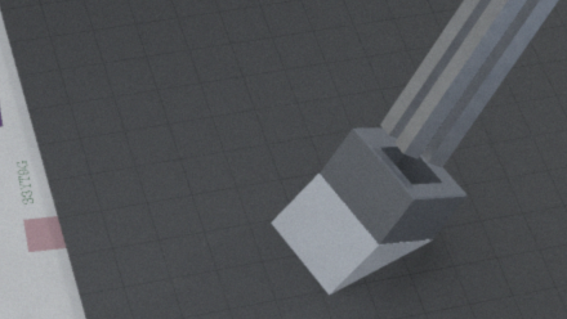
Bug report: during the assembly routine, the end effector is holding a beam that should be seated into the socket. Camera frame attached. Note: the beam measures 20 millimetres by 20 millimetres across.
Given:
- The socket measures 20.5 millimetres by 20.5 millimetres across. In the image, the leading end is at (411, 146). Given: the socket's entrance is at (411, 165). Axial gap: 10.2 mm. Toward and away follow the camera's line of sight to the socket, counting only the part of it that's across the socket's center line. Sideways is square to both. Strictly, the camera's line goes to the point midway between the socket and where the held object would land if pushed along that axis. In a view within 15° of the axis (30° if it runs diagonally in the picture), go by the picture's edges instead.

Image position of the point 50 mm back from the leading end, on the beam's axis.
(485, 36)
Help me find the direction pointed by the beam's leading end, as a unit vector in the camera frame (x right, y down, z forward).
[-0.52, 0.77, 0.37]
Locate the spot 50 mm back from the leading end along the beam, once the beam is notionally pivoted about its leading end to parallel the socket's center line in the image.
(487, 45)
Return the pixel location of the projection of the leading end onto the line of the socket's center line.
(426, 145)
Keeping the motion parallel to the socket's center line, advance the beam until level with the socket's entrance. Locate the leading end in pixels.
(396, 166)
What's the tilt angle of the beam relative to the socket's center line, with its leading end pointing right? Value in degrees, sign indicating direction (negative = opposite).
2.8
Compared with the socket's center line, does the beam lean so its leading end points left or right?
Right
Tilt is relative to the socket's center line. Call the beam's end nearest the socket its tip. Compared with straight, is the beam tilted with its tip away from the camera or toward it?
It's tilted with its tip toward the camera.
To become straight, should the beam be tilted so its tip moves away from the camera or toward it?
It should be tilted so its tip moves away from the camera.
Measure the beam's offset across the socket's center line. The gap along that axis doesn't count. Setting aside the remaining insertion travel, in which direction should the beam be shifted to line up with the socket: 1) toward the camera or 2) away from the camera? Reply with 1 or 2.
2
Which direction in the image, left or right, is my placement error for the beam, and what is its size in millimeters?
Left, 4.4 mm
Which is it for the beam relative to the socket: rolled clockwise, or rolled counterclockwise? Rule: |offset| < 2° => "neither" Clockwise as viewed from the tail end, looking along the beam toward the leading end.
Clockwise
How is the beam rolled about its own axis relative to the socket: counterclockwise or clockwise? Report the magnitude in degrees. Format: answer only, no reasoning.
Clockwise, 20.2°
